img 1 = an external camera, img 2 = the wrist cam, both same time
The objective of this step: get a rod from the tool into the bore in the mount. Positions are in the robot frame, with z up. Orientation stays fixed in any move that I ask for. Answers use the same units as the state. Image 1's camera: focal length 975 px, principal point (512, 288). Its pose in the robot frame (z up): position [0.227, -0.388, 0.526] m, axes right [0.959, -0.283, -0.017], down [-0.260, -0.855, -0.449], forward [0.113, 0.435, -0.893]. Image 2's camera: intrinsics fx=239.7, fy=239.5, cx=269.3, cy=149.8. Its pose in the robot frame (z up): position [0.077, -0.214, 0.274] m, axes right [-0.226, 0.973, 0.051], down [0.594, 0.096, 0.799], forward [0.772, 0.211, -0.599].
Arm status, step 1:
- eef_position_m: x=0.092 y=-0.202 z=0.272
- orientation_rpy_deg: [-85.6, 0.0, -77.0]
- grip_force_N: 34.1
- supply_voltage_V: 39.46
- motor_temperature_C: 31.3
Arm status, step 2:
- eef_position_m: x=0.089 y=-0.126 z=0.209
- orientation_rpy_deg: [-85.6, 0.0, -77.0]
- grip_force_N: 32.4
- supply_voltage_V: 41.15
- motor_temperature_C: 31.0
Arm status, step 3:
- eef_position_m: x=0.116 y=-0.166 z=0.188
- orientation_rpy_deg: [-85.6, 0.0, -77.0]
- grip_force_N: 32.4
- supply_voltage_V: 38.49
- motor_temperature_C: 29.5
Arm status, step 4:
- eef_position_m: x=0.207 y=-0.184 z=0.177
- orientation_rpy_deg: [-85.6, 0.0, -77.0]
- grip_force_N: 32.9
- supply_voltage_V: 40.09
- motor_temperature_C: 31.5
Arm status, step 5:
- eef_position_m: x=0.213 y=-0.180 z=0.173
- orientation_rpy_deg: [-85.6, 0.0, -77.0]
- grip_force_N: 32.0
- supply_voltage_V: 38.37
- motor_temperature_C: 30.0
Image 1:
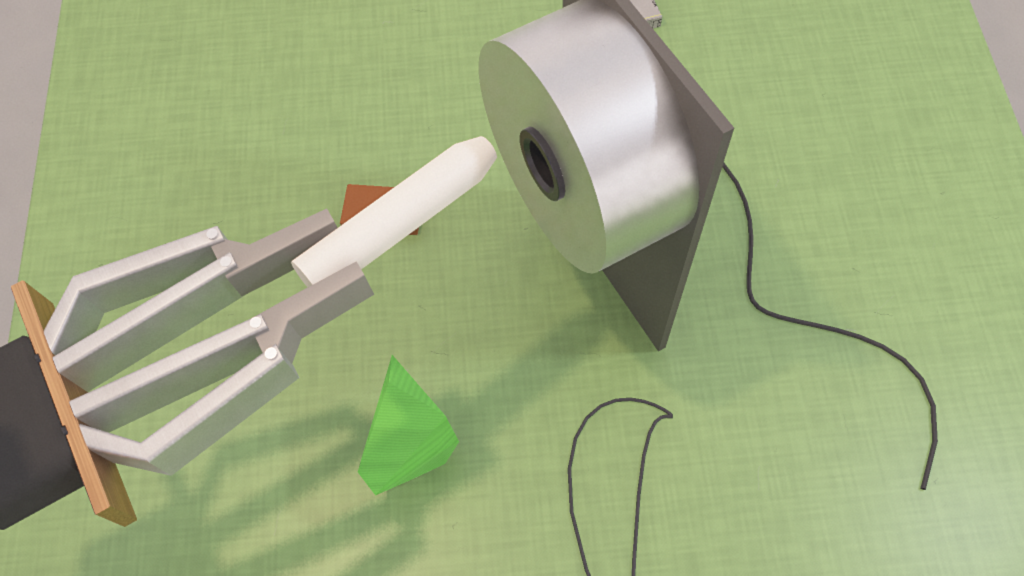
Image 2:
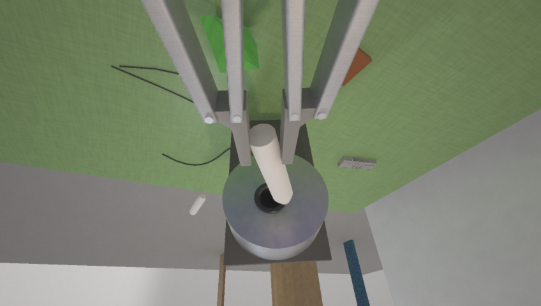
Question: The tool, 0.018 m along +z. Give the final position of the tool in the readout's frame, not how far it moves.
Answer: x=0.213 y=-0.180 z=0.191
